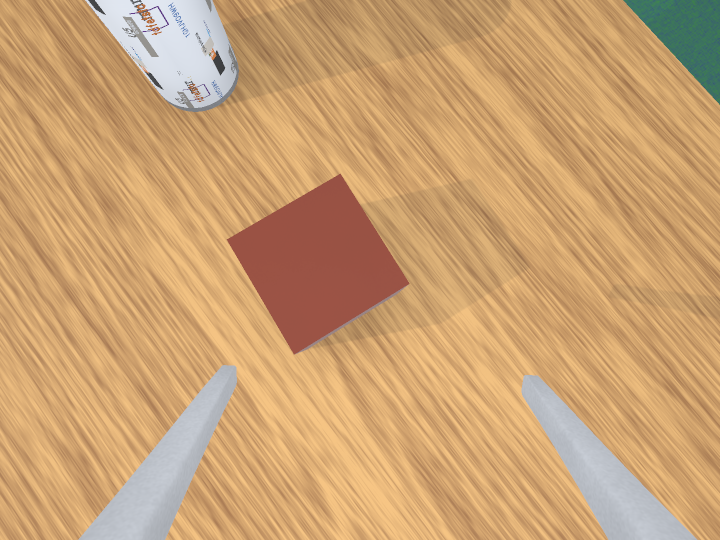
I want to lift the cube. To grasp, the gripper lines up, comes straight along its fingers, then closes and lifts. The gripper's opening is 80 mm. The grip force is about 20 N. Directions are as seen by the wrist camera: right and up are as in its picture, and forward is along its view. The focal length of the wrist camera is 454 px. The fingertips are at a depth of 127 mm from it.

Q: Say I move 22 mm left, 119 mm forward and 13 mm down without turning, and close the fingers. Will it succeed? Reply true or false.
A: false

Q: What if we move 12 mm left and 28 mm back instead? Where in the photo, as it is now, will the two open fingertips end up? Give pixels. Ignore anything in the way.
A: (144, 403) and (512, 415)

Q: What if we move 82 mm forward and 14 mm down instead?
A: (285, 364) and (458, 370)

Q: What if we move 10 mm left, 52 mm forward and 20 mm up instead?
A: (248, 293) and (451, 300)
